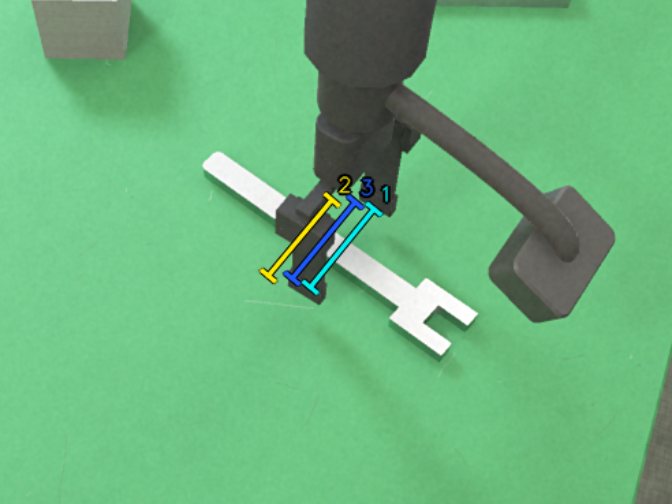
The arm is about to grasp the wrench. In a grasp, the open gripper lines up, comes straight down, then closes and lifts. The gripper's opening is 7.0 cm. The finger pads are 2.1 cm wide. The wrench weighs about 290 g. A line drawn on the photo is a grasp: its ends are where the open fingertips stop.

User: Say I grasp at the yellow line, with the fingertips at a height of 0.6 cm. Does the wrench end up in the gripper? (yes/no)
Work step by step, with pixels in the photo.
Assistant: Open fingertips: [268, 275] and [331, 199]
Way in: clear.
The fingers overlap it by 0.4 cm from their tips.
Width at the pads: 1.6 cm
Once gripped, the pads press on it head-on.
Weight: about 290 g
Center of mass: [340, 254], 2.7 cm horizontally from the middle of where it's gripped
The pads can hold that.
Answer: yes
